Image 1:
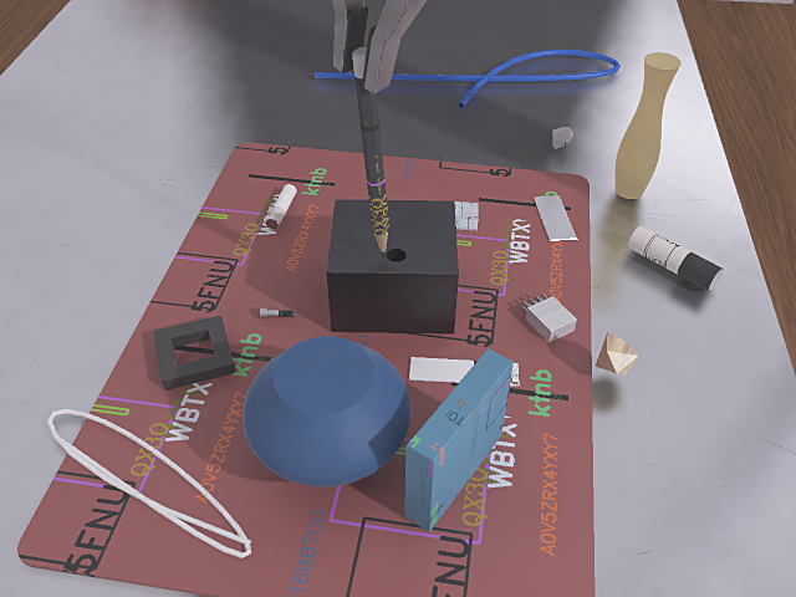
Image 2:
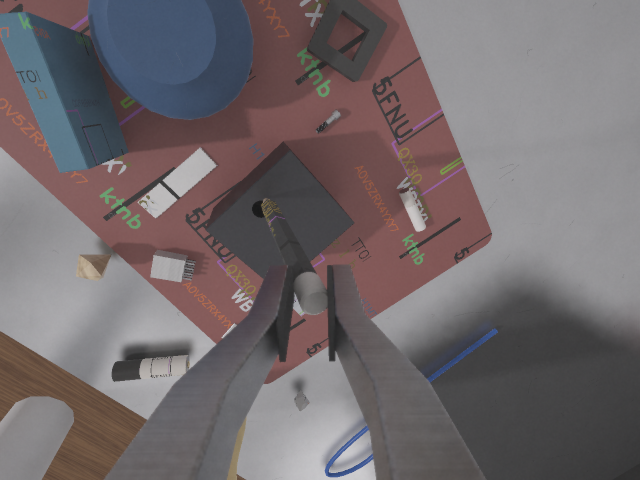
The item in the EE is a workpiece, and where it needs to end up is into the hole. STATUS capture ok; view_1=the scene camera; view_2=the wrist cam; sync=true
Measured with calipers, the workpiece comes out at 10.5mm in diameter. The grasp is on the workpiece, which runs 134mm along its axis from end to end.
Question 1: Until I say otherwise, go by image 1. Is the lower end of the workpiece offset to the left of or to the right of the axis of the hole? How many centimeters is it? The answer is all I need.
0.78 cm left
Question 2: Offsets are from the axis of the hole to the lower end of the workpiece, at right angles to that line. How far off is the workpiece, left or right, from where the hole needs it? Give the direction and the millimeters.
7.8 mm left
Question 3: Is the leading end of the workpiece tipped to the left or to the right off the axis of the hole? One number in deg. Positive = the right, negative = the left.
4
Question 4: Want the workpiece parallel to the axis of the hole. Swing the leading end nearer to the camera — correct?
no
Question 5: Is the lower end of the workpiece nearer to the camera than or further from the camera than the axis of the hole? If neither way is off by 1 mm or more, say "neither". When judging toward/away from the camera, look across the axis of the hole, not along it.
nearer
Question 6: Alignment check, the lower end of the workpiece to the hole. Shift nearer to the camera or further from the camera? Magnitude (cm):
0.40 cm further
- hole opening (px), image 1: [396, 255]
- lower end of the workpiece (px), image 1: [383, 257]
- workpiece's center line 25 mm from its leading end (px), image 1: [380, 224]
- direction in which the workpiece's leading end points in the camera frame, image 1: [0.07, 0.75, 0.66]
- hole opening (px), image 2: [261, 209]
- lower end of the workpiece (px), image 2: [264, 198]
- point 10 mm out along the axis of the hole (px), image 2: [261, 213]
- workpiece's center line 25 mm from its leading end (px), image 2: [270, 208]
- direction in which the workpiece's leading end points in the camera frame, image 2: [-0.28, -0.38, 0.88]
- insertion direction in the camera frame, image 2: [-0.19, -0.39, 0.90]
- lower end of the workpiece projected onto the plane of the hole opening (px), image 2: [264, 197]
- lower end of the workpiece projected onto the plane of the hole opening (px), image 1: [383, 259]
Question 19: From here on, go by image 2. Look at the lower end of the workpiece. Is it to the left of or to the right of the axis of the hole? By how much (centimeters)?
0.33 cm right
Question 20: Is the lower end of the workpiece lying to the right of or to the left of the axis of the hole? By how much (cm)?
0.33 cm right
